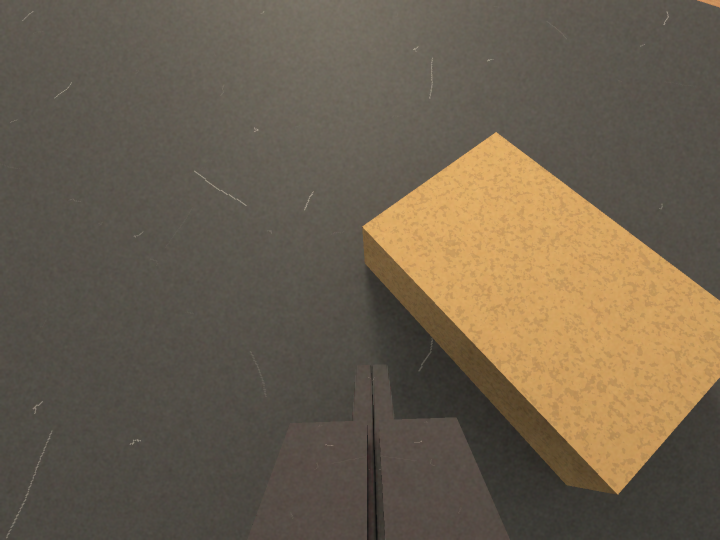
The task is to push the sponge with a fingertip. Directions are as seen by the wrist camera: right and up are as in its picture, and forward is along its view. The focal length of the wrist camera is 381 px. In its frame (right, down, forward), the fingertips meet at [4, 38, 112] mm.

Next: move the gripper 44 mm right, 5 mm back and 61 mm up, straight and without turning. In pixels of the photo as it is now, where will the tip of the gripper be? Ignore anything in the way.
[529, 189]

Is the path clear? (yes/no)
no
